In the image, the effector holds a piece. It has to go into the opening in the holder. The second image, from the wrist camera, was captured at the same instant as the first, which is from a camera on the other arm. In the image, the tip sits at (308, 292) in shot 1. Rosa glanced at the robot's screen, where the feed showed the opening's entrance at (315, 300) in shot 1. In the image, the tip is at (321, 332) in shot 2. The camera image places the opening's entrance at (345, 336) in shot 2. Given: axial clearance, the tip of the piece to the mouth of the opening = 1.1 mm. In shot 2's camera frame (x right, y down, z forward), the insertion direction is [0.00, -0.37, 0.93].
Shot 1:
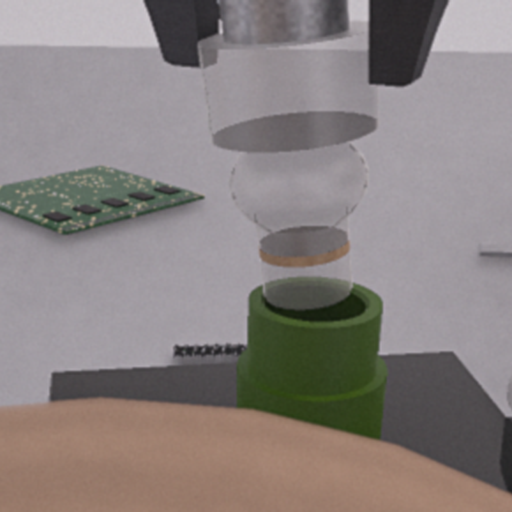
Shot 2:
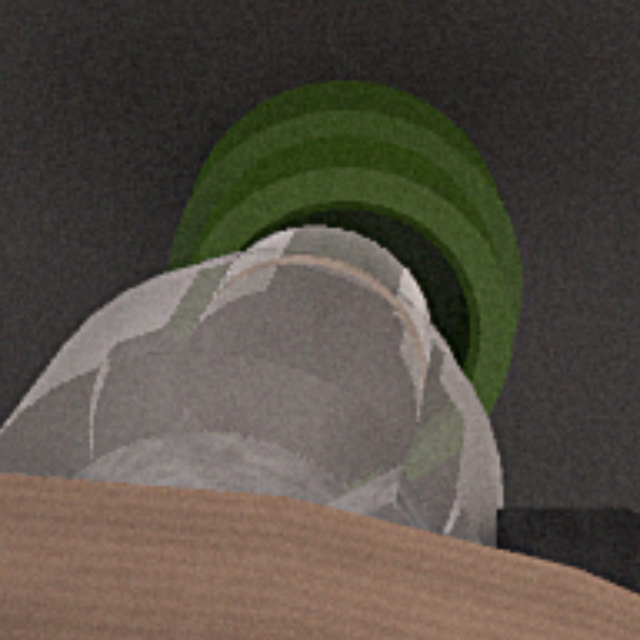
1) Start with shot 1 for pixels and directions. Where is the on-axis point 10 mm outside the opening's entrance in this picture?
(318, 249)
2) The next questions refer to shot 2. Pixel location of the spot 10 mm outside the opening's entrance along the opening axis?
(345, 375)
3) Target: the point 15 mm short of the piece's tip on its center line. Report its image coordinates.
(294, 404)
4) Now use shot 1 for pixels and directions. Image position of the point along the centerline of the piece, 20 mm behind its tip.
(299, 188)
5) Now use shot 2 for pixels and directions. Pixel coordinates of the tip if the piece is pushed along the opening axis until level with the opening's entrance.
(321, 328)
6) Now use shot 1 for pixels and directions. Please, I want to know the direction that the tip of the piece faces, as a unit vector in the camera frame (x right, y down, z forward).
[0.09, 0.85, 0.51]
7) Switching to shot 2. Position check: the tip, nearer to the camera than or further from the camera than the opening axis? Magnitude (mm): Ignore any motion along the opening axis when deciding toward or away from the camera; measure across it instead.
1 mm nearer
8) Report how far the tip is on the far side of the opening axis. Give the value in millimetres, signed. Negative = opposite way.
-1
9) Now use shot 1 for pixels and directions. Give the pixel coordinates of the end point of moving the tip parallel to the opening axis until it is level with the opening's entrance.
(307, 297)
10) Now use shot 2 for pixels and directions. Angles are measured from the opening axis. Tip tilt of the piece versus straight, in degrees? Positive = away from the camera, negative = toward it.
-3°
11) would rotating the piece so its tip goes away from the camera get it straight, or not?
yes
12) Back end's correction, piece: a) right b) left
a
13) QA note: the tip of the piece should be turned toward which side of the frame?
Left
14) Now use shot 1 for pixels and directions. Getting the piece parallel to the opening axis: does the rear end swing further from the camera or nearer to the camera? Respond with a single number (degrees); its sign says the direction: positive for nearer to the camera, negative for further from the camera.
-1
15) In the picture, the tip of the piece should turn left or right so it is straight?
left
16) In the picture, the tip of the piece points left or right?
right
